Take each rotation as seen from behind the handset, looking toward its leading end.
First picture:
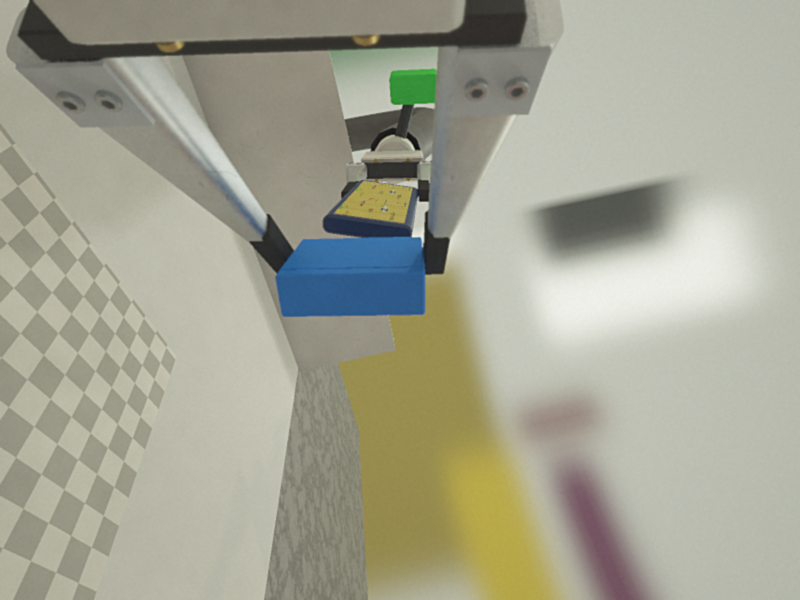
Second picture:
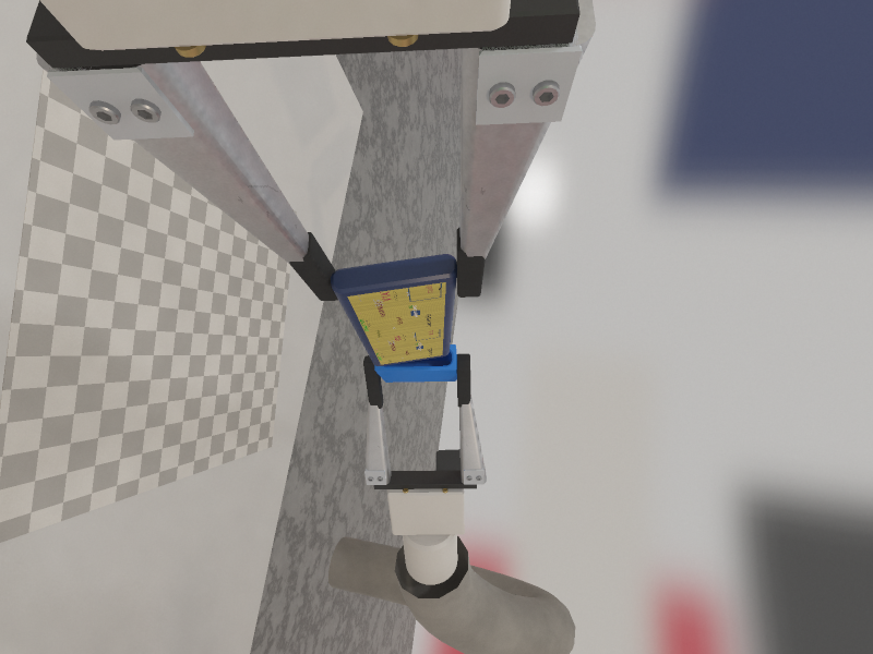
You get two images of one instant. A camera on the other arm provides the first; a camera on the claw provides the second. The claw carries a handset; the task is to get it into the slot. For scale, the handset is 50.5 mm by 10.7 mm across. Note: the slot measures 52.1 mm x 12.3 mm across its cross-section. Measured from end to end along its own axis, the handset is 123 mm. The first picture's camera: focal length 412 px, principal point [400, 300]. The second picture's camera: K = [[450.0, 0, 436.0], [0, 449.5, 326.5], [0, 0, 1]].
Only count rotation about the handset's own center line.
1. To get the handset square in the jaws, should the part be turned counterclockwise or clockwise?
Clockwise
